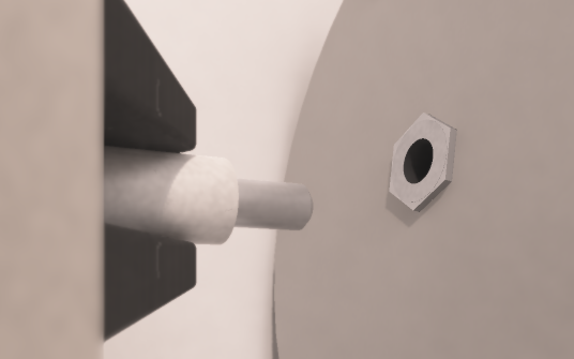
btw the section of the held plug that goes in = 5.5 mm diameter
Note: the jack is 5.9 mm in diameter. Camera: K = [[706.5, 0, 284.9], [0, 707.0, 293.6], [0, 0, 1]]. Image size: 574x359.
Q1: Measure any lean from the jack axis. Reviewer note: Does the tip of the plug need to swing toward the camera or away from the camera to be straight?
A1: The tip needs to swing 2° toward the camera.
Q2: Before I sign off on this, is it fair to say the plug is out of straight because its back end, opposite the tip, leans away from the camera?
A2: No
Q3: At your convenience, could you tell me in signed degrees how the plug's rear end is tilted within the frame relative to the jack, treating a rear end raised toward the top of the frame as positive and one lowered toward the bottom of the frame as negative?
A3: -7°
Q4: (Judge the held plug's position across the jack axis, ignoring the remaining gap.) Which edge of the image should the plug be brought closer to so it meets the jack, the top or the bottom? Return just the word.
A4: top
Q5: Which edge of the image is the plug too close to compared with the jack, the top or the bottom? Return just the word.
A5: bottom
